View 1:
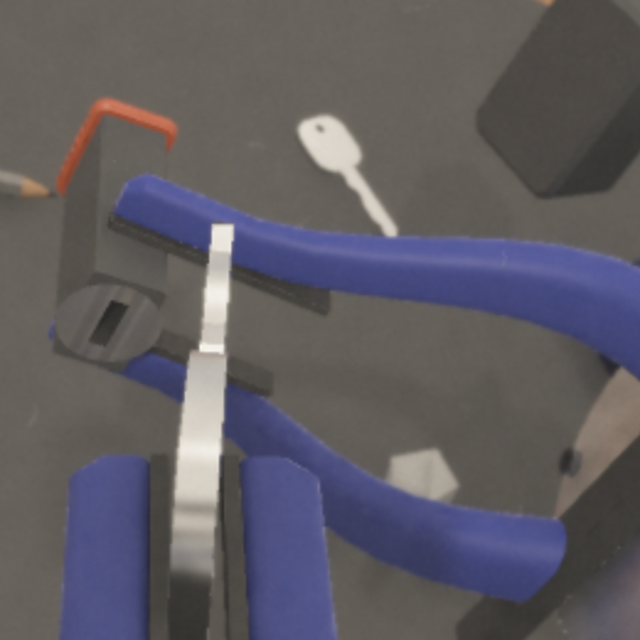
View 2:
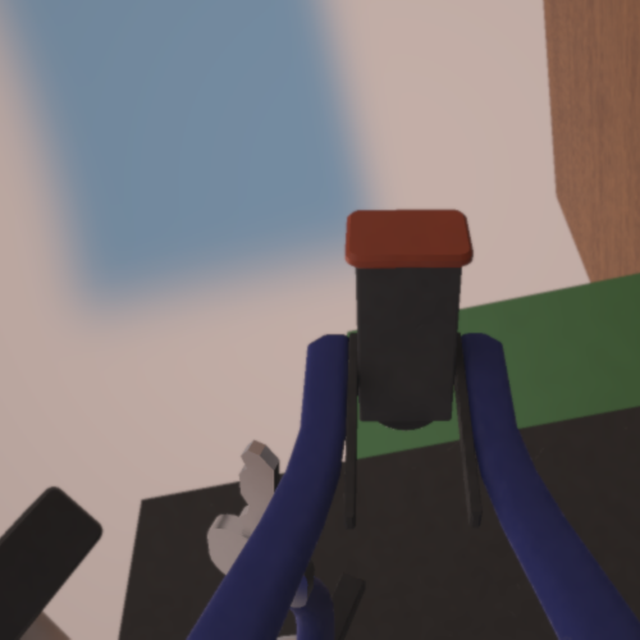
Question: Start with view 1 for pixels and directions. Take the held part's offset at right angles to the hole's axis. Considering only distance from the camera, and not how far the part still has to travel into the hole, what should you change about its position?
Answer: Move it farther from the camera
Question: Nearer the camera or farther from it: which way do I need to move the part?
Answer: Farther from it.
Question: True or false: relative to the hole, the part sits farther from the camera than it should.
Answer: False
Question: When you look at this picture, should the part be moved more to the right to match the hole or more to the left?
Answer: left
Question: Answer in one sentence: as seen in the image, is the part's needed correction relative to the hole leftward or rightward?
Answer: Its needed correction is leftward.
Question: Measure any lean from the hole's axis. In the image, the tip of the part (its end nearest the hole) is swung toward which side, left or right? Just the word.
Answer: right
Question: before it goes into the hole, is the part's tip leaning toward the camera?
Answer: no
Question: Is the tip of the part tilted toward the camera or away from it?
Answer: away
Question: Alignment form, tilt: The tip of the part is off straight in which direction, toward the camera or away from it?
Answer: The tip is off straight by 8° away from the camera.
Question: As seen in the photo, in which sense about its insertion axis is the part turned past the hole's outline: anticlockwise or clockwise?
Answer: anticlockwise
